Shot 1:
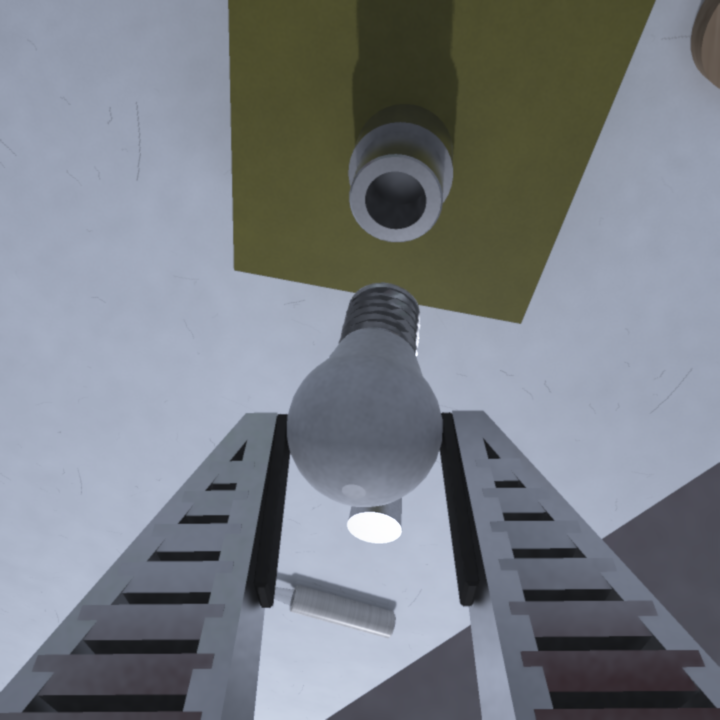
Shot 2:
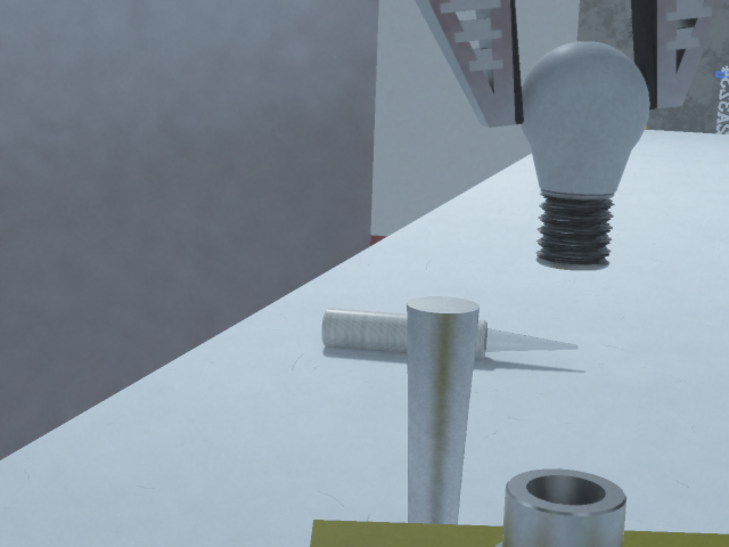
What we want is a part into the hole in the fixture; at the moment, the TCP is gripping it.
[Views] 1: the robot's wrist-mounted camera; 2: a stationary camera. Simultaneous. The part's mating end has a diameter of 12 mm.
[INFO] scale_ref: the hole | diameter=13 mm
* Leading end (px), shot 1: [384, 311]
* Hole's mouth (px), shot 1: [395, 201]
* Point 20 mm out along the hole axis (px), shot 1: [386, 249]
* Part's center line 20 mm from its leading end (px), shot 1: [369, 400]
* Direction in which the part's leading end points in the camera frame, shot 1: [0.13, -0.67, 0.73]
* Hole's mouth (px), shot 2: [565, 489]
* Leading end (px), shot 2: [572, 264]
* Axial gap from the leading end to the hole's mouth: 37.7 mm
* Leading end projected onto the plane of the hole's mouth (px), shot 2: [556, 487]
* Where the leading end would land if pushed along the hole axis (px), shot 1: [401, 205]
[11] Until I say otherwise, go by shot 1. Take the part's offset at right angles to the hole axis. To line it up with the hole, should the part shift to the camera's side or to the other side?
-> the camera's side
